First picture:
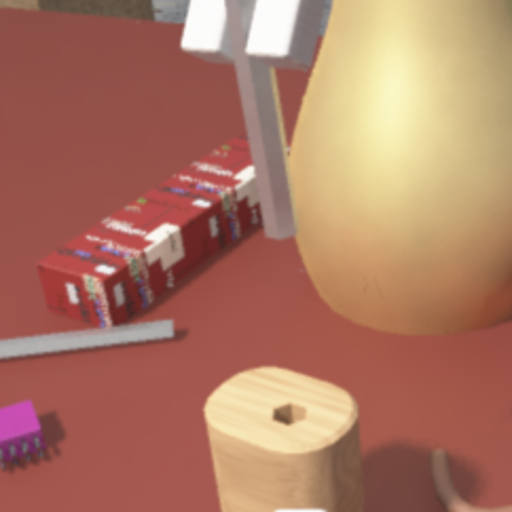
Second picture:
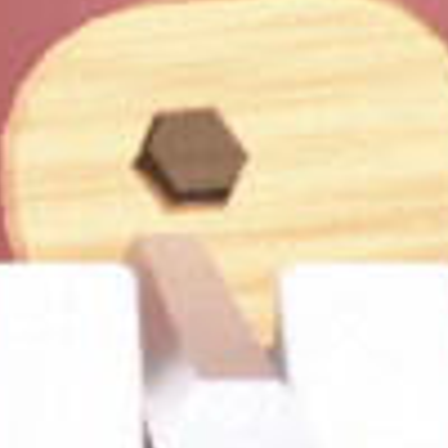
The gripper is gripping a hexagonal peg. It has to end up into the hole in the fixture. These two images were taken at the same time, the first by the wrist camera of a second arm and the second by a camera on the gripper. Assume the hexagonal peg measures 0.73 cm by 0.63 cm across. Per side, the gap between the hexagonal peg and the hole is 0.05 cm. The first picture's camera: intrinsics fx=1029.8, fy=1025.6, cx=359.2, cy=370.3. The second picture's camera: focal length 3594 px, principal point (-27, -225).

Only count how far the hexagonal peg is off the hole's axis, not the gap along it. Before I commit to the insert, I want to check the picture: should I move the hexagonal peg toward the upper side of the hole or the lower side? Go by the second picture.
Move it toward the upper side in the picture.

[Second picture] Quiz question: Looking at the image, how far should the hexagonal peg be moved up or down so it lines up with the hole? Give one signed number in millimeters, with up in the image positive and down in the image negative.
+4.3 mm

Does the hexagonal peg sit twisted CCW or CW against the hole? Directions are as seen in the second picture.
It sits twisted 6° CW.

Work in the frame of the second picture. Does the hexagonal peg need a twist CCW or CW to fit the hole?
It needs a 6° twist CCW.

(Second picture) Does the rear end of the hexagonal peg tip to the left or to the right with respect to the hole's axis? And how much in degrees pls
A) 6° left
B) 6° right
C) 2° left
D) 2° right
B

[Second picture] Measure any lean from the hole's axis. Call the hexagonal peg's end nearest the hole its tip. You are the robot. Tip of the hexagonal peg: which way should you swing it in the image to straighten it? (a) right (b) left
a

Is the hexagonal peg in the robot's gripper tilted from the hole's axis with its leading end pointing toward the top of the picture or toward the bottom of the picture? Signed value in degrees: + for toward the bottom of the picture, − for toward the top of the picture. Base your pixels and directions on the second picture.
-1

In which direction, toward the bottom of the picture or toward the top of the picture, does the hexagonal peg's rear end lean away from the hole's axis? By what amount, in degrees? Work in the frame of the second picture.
down, 1°

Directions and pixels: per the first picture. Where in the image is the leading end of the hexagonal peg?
(282, 232)

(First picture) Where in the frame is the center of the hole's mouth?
(289, 413)

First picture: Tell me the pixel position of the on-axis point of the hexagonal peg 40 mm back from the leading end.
(248, 30)

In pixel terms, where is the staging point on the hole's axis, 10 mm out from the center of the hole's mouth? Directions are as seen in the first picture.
(285, 376)

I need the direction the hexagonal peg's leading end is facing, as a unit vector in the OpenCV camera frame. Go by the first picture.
[0.12, 0.85, 0.51]

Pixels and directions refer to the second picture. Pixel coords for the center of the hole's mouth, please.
(189, 162)

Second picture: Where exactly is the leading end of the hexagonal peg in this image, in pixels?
(166, 285)

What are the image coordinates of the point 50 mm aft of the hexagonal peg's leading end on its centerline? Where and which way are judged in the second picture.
(224, 419)

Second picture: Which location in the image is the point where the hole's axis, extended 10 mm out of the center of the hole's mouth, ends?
(183, 172)

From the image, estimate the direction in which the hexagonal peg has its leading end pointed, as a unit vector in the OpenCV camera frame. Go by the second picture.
[0.00, 0.02, 1.00]

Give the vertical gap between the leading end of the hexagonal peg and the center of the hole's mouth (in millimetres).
43.4 mm

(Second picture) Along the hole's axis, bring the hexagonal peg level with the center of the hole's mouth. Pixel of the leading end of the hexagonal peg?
(195, 222)

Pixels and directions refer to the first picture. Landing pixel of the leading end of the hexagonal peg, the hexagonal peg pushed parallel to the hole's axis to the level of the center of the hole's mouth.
(300, 402)

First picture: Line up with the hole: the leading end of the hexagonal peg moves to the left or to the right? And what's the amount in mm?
left, 2.7 mm

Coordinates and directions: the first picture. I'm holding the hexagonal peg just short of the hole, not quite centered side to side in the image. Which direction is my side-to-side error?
Rightward.

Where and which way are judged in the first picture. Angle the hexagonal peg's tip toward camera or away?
away

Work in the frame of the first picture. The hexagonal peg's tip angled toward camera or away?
toward
